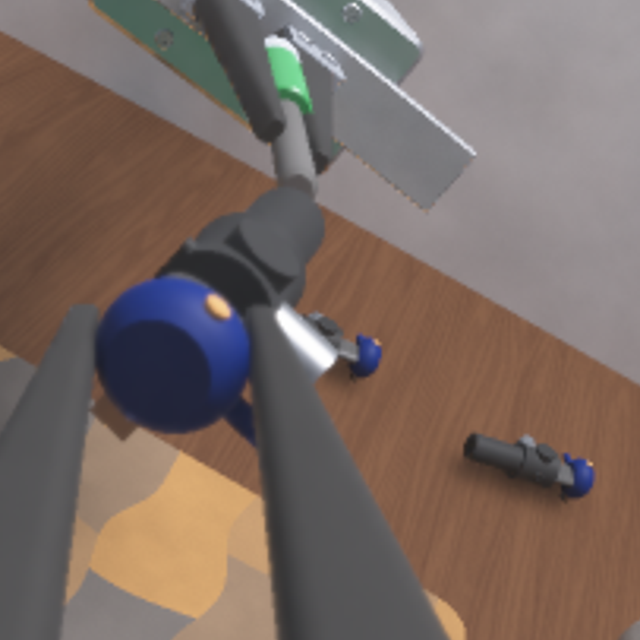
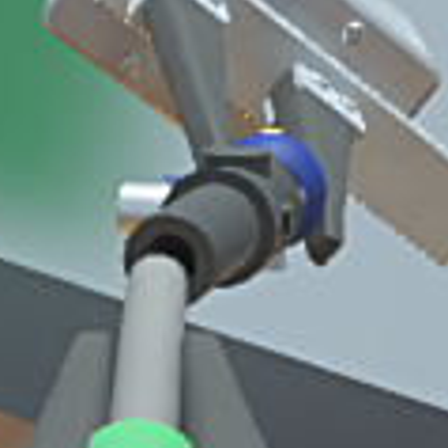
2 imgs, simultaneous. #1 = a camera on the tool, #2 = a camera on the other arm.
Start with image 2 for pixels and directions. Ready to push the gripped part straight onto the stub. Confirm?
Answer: Not yet. Swing the gripped part's tail end 15° left and 7° to the near side, pivoting on its leading end. Shift the gripped part 1.2 mm left and 2.8 mm to the near side. Then push it straight on.
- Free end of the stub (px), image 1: (298, 188)
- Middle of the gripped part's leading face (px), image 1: (286, 225)
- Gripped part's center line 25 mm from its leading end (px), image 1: (246, 271)
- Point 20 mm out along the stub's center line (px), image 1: (305, 226)
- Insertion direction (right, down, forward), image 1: [0.02, -0.36, 0.93]
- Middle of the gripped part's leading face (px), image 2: (169, 261)
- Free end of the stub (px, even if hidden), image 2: (157, 280)
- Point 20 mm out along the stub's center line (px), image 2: (162, 226)
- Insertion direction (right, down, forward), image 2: [-0.03, 0.34, -0.94]
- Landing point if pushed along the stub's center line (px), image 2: (165, 303)
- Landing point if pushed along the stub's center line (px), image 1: (282, 197)
